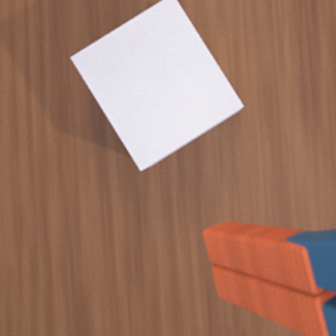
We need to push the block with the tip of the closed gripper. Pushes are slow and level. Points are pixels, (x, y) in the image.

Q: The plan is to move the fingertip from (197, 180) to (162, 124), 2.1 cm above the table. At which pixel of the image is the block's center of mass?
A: (161, 86)

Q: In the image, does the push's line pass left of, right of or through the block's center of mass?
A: Left of it

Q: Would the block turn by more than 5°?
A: Yes.
